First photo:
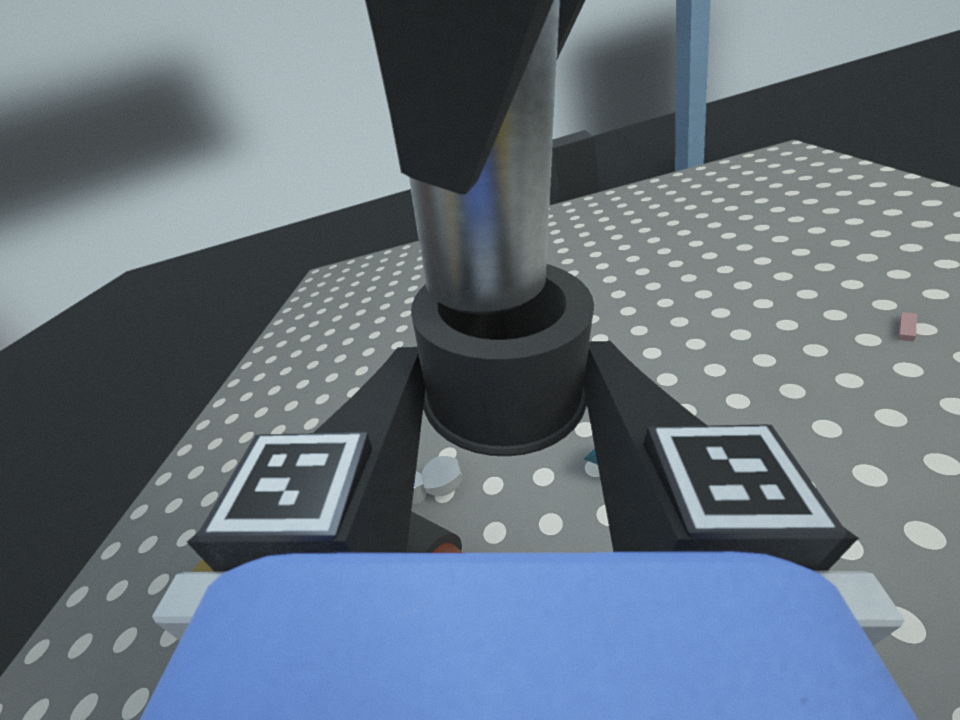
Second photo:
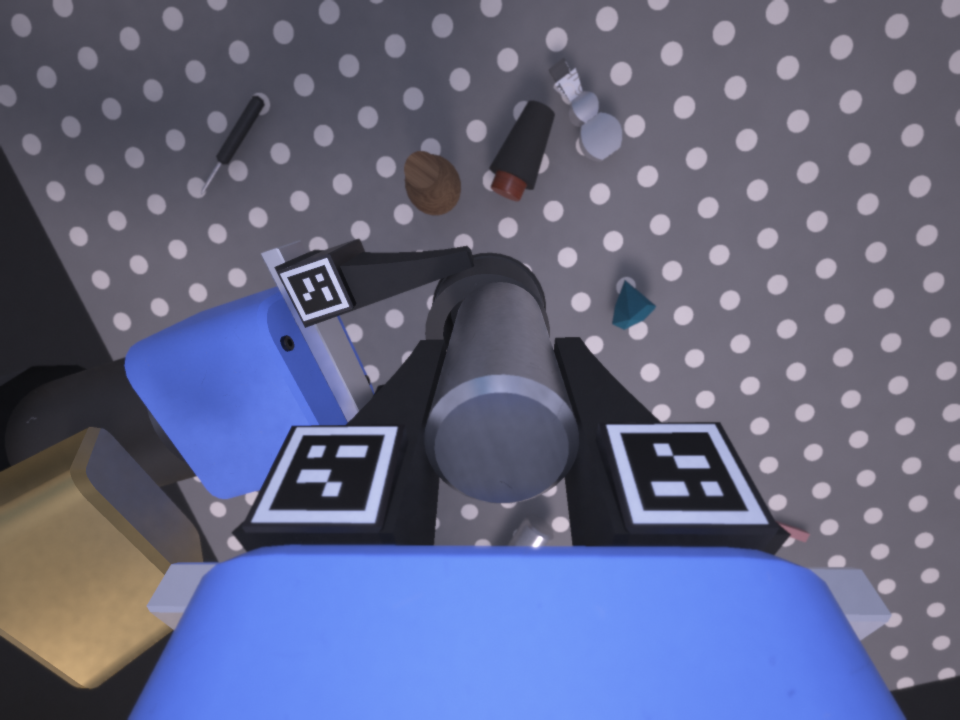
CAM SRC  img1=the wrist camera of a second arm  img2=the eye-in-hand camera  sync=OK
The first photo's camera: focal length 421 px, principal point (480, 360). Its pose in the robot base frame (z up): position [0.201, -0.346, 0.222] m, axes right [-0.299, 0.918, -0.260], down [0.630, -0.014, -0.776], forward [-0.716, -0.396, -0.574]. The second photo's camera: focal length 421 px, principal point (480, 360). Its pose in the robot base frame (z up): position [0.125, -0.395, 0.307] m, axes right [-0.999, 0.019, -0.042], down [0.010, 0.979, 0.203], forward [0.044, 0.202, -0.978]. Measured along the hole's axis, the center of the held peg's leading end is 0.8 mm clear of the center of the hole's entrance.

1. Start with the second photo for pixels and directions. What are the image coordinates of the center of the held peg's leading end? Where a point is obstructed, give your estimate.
(499, 322)
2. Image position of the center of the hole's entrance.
(487, 335)
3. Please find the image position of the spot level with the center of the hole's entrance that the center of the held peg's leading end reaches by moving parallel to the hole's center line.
(499, 321)
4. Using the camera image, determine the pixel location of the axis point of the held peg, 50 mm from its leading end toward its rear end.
(500, 408)
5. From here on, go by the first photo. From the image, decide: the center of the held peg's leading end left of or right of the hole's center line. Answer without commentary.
Left
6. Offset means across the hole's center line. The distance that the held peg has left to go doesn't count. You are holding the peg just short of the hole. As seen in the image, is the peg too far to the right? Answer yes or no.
No
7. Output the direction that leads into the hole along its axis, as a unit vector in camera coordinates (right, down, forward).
[0.06, 0.76, 0.65]
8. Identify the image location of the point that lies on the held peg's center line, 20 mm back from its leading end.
(480, 193)
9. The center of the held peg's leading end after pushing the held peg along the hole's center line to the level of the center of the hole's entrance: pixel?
(486, 289)
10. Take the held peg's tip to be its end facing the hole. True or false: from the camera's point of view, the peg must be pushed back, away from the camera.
False
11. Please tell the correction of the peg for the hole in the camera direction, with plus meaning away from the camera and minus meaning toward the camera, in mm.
-4.8 mm
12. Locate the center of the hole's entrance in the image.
(501, 300)
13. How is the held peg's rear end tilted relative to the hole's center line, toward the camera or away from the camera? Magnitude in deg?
0.0°
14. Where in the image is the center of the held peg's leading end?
(485, 286)
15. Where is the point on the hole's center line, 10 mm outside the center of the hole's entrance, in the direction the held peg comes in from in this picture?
(500, 257)
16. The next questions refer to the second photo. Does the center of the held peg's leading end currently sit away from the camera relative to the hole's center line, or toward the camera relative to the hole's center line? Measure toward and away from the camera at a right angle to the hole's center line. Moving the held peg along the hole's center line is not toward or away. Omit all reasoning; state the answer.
Toward
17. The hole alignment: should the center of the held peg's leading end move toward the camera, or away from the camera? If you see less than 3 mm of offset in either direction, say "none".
Away
